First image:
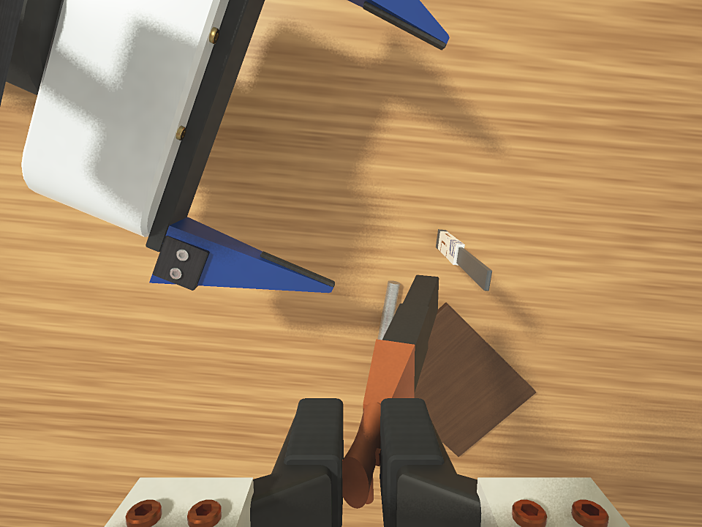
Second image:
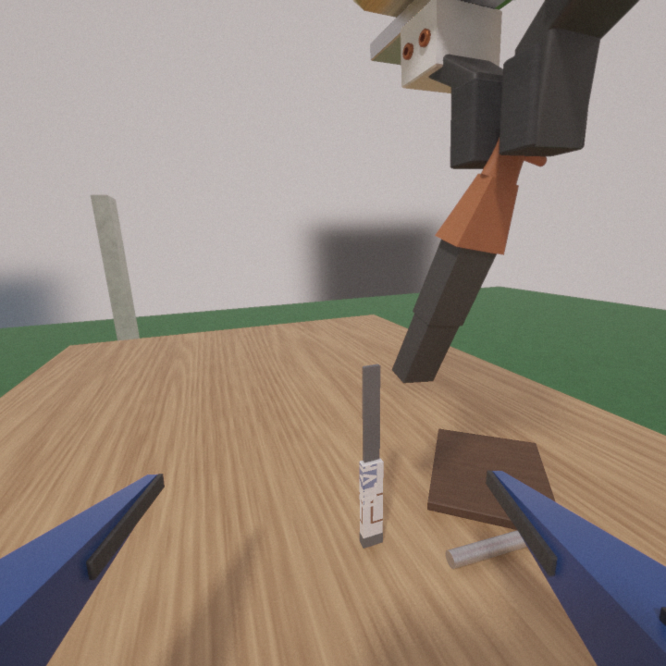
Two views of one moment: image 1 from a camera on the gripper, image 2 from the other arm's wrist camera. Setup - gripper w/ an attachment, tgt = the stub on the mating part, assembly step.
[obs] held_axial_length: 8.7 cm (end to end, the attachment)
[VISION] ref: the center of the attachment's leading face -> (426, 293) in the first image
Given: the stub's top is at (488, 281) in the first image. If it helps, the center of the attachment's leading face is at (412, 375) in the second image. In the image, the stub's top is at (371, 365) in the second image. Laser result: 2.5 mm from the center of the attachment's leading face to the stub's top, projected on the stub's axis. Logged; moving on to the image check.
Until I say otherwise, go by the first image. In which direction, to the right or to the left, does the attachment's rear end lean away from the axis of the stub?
Left
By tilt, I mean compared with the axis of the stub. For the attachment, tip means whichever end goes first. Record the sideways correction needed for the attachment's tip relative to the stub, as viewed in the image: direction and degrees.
Left, 18°
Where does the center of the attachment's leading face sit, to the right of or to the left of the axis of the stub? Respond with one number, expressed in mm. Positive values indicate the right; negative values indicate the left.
-23.5
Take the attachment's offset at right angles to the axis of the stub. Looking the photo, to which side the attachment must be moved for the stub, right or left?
Right
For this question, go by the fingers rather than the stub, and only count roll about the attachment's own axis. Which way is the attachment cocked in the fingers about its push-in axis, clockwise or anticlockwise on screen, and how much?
anticlockwise, 3°
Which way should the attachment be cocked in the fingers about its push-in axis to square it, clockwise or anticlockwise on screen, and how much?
clockwise, 3°
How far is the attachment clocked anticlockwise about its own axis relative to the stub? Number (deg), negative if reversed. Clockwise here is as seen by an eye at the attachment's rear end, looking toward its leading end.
+6
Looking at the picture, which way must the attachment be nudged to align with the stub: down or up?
Up
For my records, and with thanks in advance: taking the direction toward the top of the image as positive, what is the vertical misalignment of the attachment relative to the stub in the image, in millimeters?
-4.1 mm
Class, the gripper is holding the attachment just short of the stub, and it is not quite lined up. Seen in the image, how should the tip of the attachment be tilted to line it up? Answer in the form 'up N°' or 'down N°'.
down 9°
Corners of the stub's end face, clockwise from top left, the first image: (488, 271), (491, 272), (488, 290), (485, 289)
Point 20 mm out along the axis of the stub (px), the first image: (506, 297)
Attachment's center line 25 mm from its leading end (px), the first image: (414, 326)
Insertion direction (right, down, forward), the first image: [0.00, -0.23, 0.97]
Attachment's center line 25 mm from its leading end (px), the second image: (437, 318)
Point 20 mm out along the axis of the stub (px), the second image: (371, 320)
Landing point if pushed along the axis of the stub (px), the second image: (412, 381)
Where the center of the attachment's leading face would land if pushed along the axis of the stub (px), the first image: (425, 291)
